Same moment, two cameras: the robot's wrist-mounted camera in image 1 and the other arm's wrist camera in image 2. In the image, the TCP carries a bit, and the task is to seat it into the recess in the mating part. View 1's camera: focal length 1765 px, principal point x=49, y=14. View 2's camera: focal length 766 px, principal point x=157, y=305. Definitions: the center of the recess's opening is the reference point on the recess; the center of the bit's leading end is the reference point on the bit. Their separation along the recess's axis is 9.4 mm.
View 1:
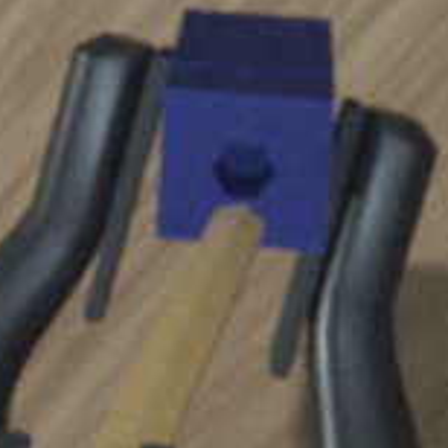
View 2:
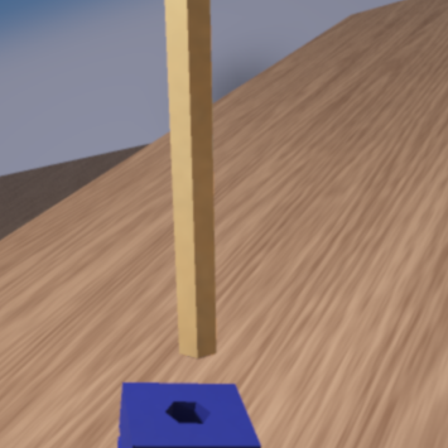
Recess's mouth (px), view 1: x=244, y=170
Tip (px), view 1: x=237, y=228
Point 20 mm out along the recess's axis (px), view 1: x=235, y=259
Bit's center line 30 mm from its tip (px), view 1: x=159, y=391
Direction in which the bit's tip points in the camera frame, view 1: [0.27, -0.25, 0.93]
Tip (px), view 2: x=198, y=350
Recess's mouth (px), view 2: x=188, y=412
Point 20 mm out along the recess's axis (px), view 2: x=206, y=258
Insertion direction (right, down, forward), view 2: [-0.09, 0.91, 0.40]
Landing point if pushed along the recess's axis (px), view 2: x=189, y=419
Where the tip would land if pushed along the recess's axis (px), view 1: x=241, y=188
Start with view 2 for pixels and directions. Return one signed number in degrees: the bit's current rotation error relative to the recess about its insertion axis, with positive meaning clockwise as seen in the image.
-19
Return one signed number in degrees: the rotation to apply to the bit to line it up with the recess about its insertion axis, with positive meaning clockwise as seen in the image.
19
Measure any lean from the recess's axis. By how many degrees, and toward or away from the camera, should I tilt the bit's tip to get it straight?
2 degrees, toward the camera.
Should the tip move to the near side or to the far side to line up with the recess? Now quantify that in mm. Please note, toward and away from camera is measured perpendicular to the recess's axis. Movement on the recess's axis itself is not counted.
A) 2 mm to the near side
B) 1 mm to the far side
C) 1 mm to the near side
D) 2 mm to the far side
D
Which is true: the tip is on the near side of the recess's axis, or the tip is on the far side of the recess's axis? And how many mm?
Near side, 2 mm
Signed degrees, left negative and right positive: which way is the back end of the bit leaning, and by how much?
-8°
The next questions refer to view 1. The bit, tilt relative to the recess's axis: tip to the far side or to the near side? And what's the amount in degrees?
Near side, 1 deg
